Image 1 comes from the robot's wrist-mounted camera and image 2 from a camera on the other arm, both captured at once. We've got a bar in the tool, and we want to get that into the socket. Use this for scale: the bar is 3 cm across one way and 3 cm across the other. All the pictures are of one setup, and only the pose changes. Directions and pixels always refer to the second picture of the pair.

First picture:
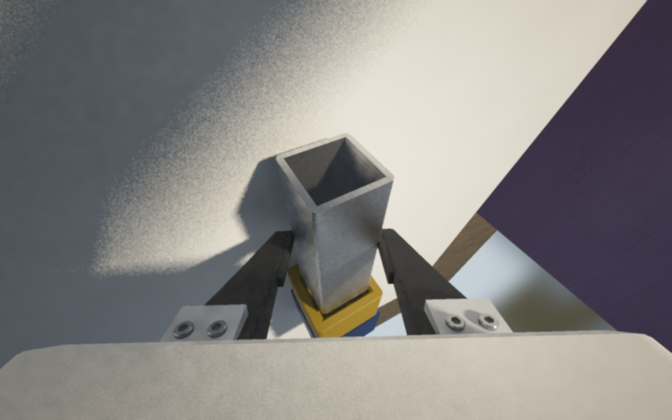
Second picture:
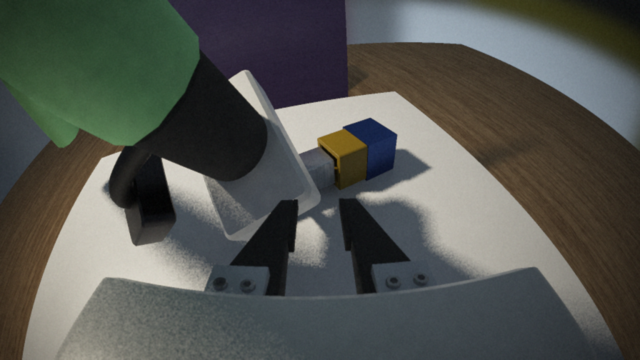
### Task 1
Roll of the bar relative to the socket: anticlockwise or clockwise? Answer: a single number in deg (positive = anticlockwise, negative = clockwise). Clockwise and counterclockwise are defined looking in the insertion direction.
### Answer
0
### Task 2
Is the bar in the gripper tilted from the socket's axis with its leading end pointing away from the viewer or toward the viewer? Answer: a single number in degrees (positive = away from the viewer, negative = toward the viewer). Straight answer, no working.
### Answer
0
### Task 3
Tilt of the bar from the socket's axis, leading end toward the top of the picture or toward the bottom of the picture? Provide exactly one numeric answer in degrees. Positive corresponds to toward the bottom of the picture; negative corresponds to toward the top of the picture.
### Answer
0
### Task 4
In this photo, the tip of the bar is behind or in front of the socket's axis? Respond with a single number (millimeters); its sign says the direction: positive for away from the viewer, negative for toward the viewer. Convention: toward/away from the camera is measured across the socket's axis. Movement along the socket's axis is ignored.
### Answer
0
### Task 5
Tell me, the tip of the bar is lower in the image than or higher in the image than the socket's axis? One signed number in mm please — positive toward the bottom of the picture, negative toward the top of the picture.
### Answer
0
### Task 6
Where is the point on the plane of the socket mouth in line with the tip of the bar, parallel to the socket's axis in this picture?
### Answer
(328, 164)
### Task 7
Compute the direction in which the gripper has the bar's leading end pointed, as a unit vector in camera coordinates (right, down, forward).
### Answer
[0.87, -0.36, 0.32]
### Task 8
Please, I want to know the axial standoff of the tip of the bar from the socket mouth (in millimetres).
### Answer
2 mm

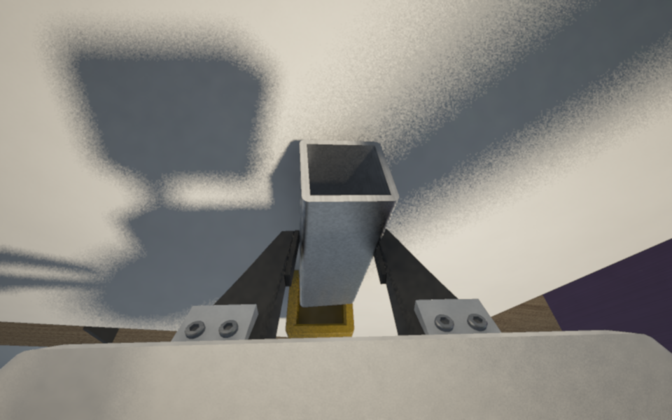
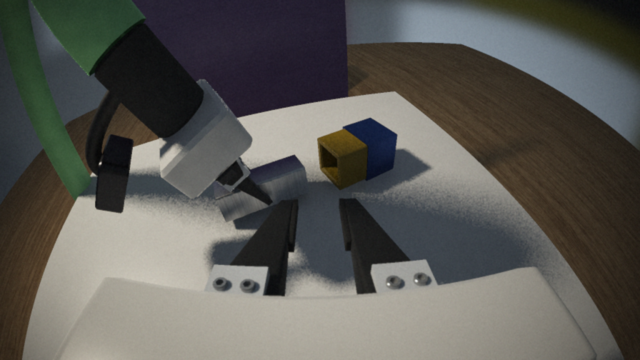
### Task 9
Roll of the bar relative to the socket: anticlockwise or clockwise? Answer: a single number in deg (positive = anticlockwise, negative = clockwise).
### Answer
5
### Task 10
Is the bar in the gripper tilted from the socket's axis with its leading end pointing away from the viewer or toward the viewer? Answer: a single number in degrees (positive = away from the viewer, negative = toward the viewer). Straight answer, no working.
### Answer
-3
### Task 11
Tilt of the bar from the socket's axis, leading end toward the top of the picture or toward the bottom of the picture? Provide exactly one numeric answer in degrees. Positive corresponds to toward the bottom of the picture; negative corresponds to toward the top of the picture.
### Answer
3
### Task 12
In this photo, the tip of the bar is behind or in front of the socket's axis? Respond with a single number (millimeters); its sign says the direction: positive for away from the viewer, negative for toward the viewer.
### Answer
3
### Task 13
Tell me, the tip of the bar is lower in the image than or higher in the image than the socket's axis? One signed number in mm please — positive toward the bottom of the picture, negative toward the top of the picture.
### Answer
-2
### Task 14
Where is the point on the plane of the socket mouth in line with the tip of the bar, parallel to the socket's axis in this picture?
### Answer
(327, 162)
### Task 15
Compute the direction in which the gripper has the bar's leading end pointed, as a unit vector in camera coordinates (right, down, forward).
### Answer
[0.90, -0.33, 0.27]
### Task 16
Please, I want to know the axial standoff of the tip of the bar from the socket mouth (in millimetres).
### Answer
29 mm

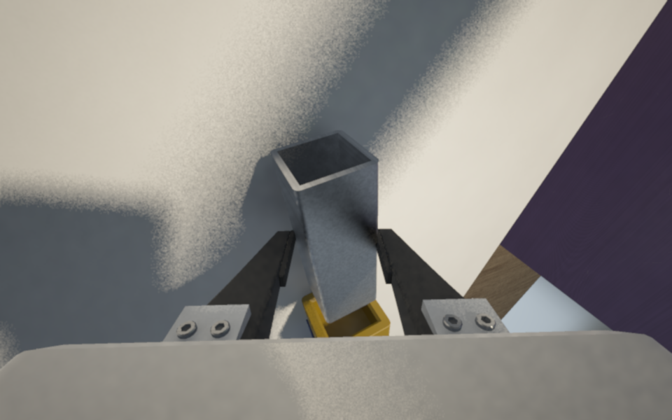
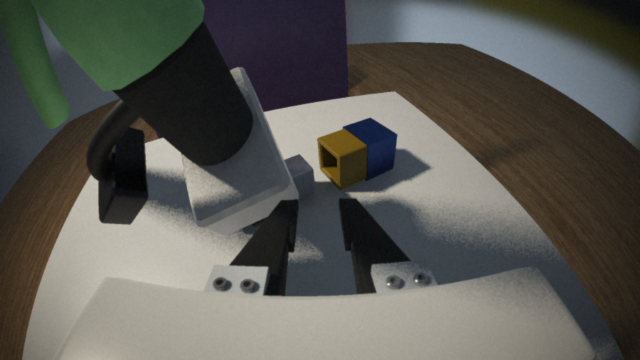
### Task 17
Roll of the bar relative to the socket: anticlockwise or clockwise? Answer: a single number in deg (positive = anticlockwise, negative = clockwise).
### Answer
0
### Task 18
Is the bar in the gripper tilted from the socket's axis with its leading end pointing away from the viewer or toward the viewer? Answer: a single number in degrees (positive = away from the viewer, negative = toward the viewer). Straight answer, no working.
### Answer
0
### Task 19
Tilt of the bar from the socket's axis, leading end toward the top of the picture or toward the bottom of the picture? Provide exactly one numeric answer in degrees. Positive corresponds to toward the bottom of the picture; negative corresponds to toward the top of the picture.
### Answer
0
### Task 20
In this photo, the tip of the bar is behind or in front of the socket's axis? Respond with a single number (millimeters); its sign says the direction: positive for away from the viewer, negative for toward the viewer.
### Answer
0
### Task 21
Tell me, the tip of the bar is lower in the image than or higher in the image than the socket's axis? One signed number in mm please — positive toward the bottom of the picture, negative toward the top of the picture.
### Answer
0
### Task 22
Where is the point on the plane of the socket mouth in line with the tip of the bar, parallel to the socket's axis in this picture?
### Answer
(328, 164)
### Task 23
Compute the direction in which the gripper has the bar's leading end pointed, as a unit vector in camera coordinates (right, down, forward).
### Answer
[0.87, -0.37, 0.33]
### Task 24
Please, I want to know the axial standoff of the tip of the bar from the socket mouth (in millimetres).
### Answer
24 mm

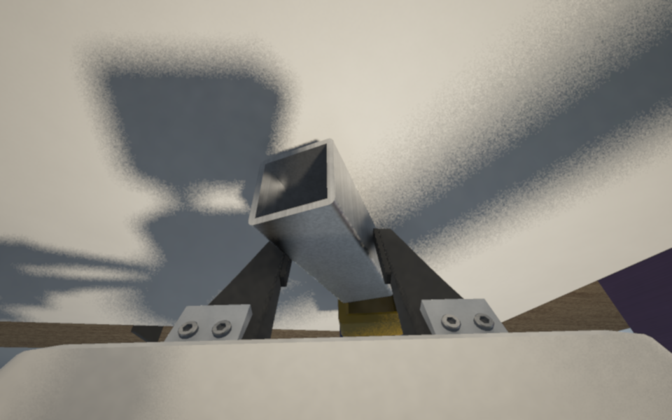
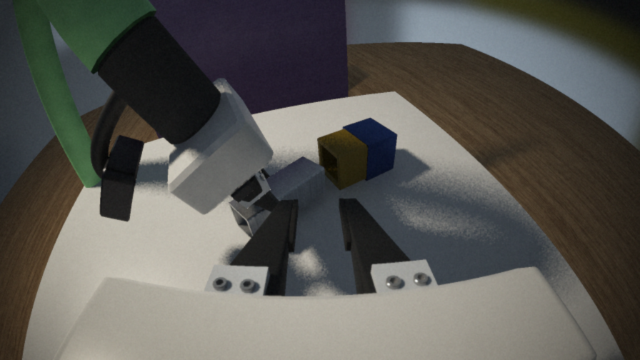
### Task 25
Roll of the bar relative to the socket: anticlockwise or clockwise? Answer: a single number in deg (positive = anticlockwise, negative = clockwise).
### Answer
0
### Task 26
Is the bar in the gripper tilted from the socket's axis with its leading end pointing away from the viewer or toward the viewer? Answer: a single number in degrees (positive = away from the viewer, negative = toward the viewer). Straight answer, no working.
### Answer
14
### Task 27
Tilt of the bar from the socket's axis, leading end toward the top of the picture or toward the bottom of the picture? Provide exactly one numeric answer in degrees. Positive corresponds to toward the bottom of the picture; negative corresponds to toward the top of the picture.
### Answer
-10
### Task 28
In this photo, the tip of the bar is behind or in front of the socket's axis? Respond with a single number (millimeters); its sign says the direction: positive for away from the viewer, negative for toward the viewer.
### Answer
-3
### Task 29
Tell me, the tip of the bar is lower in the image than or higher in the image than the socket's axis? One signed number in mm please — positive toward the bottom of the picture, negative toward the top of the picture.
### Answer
3
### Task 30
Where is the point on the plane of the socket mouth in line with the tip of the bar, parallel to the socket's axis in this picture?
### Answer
(331, 166)
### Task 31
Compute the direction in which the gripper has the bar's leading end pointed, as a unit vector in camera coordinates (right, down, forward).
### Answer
[0.69, -0.49, 0.54]
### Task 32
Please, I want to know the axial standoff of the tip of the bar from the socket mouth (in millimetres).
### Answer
20 mm
